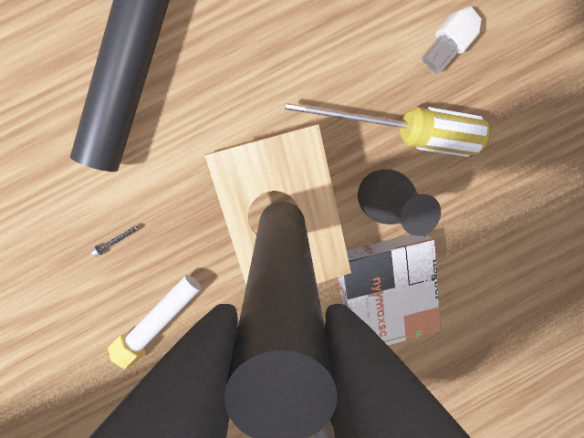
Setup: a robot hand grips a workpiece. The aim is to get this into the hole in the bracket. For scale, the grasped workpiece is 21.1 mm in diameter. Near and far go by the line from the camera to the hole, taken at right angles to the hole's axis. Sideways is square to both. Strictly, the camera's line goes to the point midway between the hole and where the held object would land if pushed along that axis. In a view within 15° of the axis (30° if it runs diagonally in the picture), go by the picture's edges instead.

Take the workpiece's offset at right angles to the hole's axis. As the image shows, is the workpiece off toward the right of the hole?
Yes
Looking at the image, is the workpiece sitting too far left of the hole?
No
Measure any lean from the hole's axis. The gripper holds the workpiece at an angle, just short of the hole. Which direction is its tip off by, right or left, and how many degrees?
Right, 8 degrees
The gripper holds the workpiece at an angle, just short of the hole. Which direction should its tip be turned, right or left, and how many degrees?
Left, 8 degrees
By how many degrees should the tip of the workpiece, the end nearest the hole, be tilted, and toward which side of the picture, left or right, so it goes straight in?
8° to the left
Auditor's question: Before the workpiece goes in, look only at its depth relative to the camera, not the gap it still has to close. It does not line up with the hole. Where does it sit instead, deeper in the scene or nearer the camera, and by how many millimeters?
Deeper in the scene, 2.3 mm
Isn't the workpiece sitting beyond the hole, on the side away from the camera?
Yes
